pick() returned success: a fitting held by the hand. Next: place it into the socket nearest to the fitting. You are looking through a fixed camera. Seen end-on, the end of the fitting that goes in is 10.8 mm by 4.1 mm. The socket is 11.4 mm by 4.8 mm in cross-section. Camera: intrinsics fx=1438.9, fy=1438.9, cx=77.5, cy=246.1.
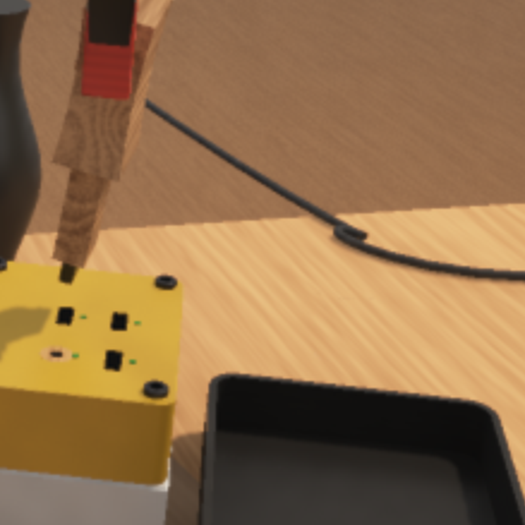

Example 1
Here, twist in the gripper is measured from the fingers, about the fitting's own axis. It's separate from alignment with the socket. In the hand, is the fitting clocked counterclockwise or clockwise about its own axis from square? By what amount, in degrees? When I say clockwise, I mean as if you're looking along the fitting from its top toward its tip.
Unclear from this view: probably between 24° clockwise and 5° counterclockwise. I'd look again from closer, or from another side.
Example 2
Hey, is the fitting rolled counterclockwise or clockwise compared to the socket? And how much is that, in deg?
Hard to tell from this view: probably between 14° clockwise and 16° counterclockwise. A closer look or another angle would help.
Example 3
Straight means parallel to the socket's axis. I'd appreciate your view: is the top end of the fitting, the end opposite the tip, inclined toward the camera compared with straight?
Yes
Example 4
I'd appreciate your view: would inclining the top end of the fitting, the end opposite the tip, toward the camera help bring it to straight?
No
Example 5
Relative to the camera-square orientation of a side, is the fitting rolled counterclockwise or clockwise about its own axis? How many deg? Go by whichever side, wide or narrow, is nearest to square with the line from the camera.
Unclear from this view: probably between 26° clockwise and 4° counterclockwise. I'd look again from closer, or from another side.
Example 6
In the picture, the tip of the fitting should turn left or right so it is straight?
right
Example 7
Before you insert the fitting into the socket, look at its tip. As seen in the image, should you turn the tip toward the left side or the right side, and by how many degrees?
The right side, 7 degrees
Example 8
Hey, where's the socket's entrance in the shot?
[65, 315]
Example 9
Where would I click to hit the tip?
[69, 274]
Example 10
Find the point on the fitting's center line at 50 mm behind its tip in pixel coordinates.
[103, 119]
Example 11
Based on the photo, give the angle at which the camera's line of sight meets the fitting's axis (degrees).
57°
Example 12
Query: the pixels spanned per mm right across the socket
3.5
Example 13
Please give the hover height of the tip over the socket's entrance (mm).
12.2 mm
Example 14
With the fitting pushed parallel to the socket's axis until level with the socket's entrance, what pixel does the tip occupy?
[66, 312]
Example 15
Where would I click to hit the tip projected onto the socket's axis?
[68, 277]
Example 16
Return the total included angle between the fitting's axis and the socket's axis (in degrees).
10°
